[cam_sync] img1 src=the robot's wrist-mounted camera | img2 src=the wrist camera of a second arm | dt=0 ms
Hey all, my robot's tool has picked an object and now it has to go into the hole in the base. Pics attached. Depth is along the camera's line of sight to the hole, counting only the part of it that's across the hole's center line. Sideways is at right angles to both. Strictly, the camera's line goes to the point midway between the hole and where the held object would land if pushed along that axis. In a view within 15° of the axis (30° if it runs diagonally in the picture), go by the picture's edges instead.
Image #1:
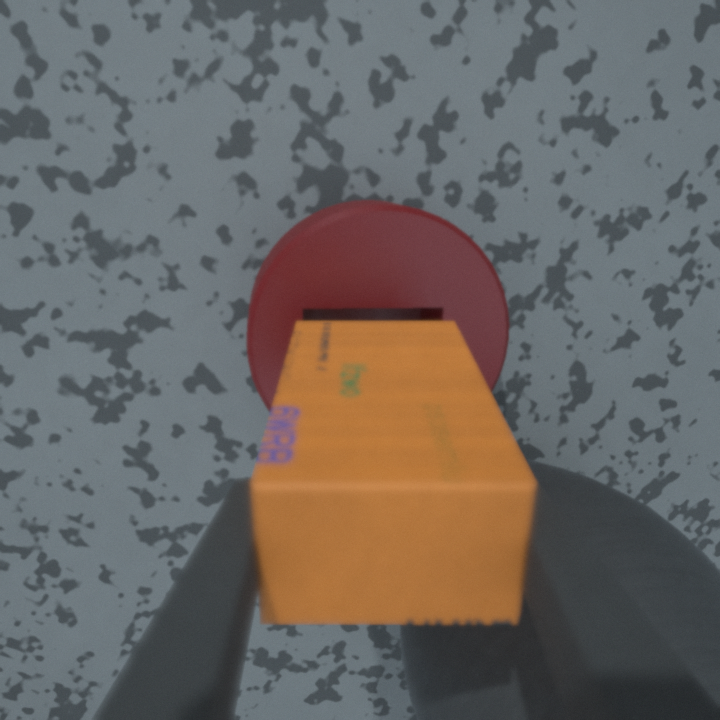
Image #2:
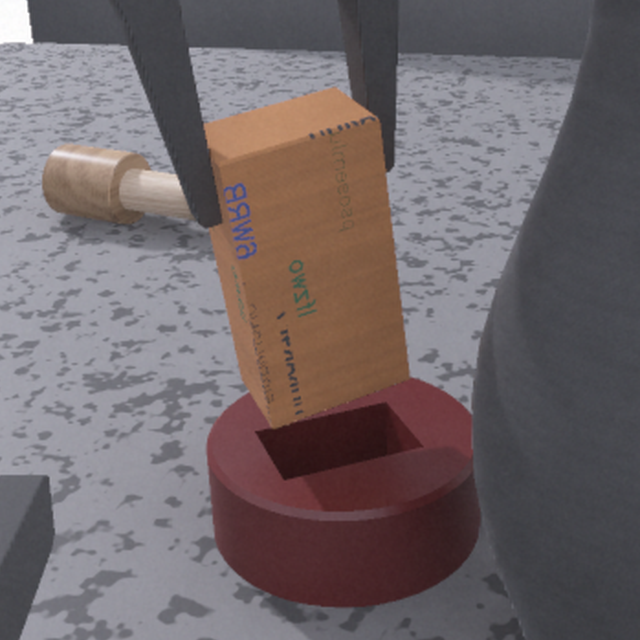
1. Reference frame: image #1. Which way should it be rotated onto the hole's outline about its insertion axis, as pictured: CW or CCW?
CW
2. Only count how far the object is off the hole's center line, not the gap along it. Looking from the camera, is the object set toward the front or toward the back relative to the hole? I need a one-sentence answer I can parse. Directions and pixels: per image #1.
It is set toward the front.
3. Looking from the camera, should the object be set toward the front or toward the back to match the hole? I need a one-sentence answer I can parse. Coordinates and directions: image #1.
It should be set toward the back.
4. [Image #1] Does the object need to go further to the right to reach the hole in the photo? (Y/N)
Y
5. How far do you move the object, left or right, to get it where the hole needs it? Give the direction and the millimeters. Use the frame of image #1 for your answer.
1.1 mm right
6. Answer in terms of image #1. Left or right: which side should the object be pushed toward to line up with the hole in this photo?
right
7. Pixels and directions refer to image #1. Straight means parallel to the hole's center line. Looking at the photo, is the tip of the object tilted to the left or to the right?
To the right.
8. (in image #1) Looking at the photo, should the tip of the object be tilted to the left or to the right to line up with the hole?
To the left.
